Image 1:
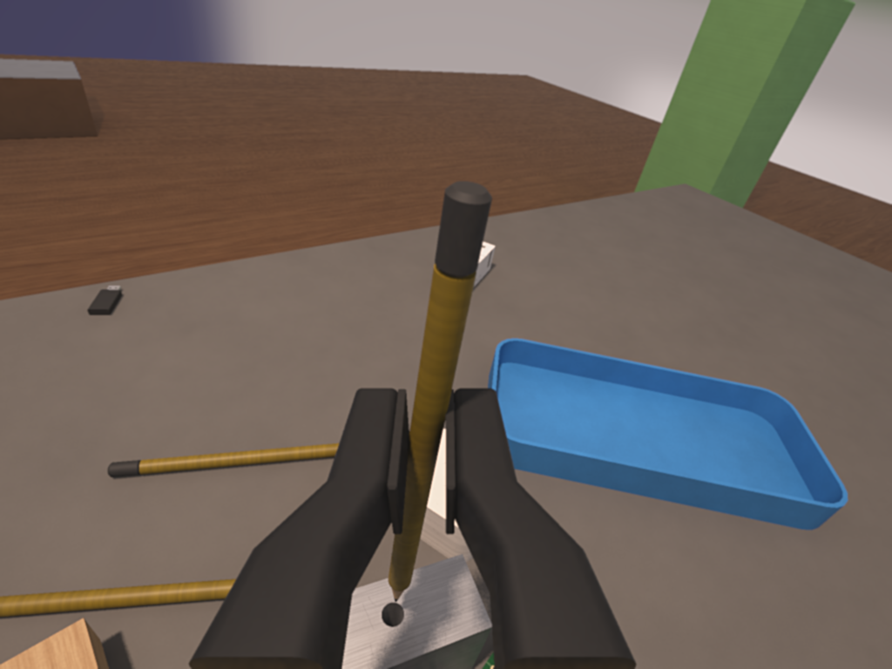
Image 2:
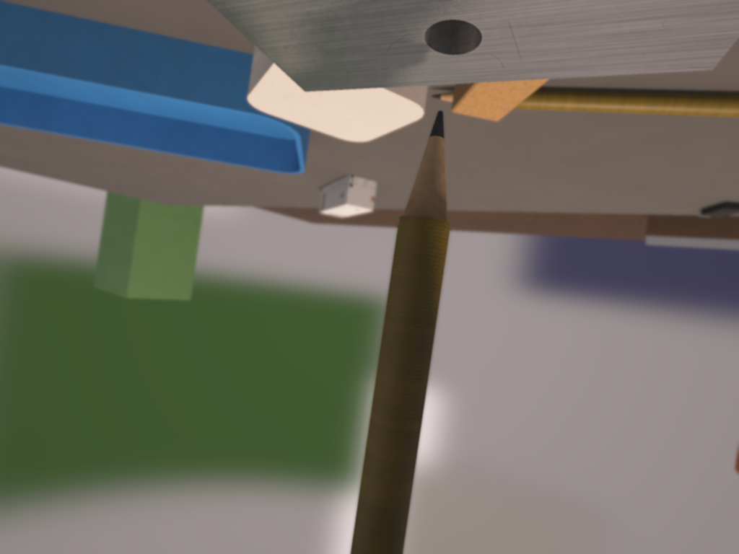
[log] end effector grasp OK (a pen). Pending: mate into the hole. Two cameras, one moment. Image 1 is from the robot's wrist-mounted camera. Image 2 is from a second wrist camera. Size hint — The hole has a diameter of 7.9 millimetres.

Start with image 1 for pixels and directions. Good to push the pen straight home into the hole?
Yes. It's lined up and straight, so slide it straight in.
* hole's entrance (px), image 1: [392, 614]
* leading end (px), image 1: [395, 600]
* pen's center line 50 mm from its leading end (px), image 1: [410, 518]
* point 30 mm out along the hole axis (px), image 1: [400, 572]
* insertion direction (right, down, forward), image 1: [-0.14, 0.78, 0.61]
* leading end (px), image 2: [440, 111]
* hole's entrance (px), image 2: [452, 38]
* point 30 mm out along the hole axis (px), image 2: [422, 251]
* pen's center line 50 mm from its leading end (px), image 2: [389, 465]
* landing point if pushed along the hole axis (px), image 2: [451, 38]
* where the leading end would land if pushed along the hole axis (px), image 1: [393, 614]
